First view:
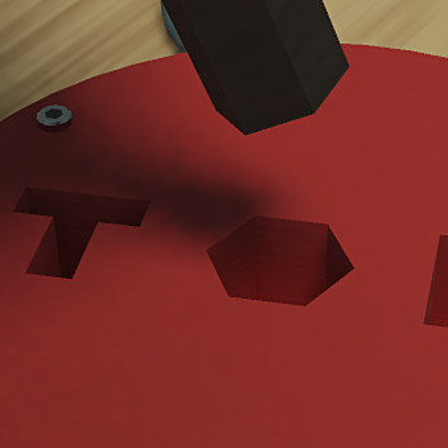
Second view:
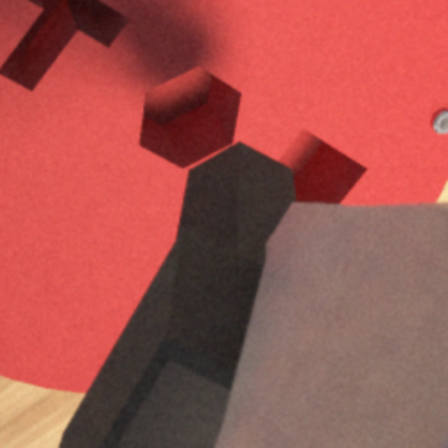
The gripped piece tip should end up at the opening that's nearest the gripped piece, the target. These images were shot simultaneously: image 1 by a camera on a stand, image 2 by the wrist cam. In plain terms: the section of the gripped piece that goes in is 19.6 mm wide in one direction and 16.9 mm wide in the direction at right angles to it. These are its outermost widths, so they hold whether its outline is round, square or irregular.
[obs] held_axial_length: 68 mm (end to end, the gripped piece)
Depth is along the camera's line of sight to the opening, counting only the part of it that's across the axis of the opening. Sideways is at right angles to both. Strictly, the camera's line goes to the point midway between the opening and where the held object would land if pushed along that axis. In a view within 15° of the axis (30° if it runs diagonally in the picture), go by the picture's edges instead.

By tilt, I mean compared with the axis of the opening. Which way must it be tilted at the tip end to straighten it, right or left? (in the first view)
left
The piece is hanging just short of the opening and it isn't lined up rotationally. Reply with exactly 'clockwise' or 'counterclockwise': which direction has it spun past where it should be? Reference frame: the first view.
counterclockwise
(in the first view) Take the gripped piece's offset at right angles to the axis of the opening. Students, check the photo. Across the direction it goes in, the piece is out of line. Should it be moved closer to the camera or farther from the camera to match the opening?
Closer
